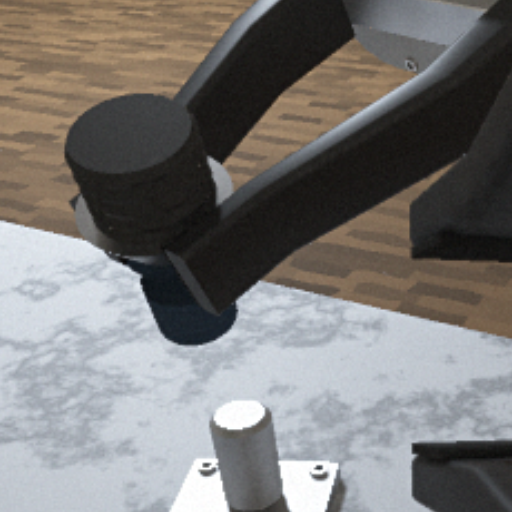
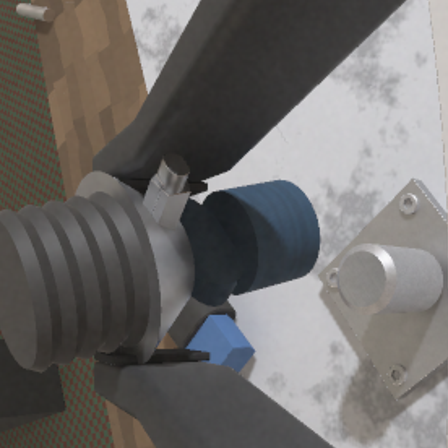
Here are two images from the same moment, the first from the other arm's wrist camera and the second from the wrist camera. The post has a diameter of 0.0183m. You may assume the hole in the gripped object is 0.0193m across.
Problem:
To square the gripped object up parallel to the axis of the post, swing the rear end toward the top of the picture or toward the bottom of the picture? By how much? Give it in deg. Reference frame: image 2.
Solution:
up, 14°
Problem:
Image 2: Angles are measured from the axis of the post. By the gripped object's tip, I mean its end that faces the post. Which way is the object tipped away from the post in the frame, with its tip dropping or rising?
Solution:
rising
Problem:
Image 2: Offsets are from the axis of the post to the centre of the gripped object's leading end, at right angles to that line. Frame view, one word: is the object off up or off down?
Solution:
up
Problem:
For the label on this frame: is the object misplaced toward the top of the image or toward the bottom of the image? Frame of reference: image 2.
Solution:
Top
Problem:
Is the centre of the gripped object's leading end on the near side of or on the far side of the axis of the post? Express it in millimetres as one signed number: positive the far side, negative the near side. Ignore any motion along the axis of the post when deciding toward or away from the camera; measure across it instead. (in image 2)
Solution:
1.9
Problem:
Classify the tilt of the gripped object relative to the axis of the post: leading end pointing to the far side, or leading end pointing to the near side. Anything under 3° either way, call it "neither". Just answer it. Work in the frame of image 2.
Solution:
near side
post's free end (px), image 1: [239, 414]
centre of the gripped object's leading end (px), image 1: [198, 315]
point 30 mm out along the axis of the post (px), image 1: [223, 326]
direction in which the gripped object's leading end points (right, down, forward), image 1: [0.02, 0.60, 0.80]
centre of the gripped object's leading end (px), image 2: [287, 229]
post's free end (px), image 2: [362, 279]
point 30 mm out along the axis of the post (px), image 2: [291, 276]
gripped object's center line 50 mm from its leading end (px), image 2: [82, 276]
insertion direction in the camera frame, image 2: [0.77, 0.00, 0.64]
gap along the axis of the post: 29.9 mm
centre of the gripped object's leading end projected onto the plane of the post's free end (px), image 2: [358, 237]
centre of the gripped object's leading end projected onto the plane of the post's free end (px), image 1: [215, 401]
